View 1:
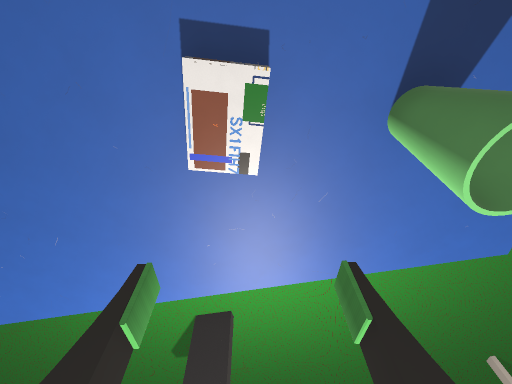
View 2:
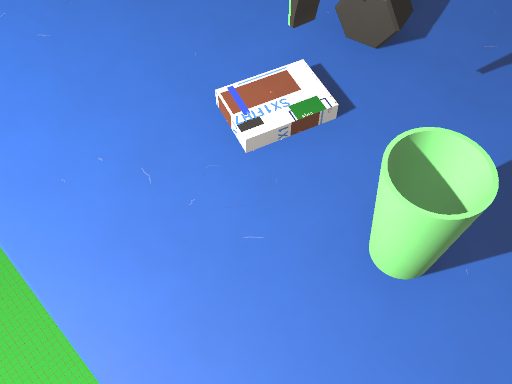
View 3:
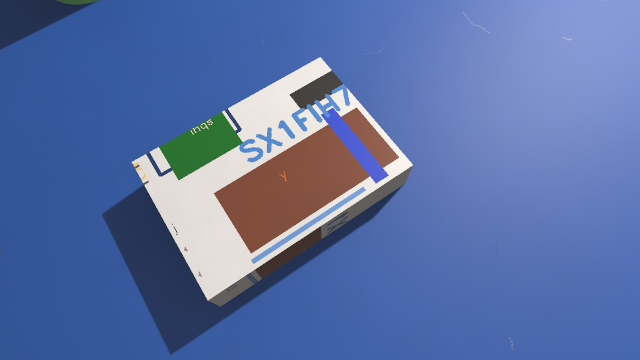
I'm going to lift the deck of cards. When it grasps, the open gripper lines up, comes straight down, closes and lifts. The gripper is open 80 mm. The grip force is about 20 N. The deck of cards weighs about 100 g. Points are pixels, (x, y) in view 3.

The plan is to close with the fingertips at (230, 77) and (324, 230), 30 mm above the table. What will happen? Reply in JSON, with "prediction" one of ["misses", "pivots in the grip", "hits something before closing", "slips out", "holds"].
{"prediction": "misses"}
